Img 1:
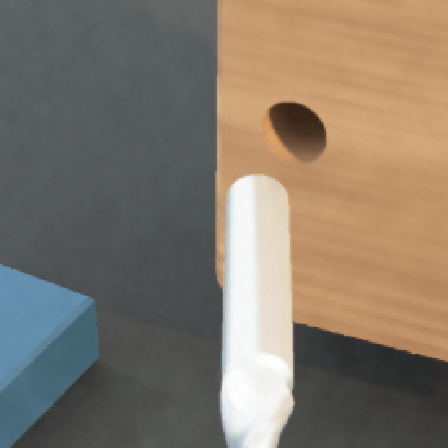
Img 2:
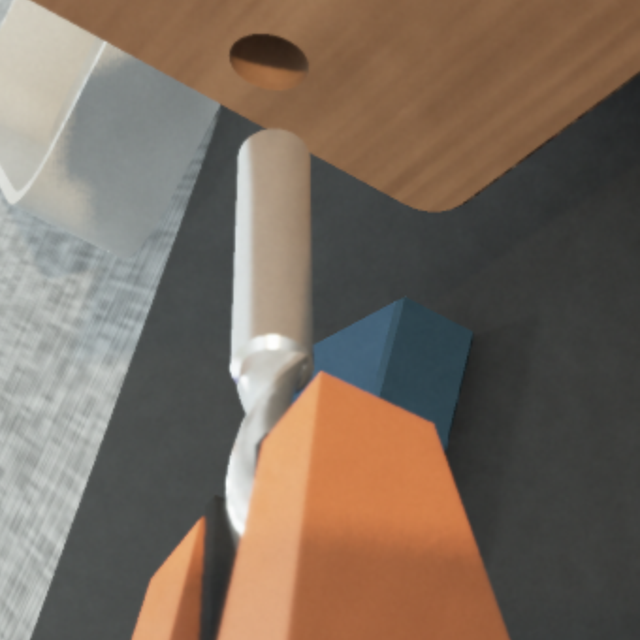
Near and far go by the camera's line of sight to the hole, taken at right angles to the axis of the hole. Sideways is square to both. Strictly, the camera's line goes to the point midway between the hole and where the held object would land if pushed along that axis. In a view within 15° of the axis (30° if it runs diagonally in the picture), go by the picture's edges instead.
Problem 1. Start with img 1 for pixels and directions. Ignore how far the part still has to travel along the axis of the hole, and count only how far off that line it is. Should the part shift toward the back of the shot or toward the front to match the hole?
Toward the front

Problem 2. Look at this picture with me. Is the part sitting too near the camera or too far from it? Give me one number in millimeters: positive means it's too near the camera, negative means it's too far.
-2.7 mm

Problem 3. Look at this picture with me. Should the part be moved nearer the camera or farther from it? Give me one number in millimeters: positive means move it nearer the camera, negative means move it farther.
+2.7 mm

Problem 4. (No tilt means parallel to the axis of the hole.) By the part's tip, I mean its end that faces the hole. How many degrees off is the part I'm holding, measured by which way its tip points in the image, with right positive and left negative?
-18.2°

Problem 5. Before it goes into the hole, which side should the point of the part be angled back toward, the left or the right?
It should be angled back toward the right.

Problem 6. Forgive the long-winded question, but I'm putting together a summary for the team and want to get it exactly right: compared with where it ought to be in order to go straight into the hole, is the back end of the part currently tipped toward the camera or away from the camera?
Toward

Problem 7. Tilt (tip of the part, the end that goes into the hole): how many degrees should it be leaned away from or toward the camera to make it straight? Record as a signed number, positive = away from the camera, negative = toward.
-10.8°
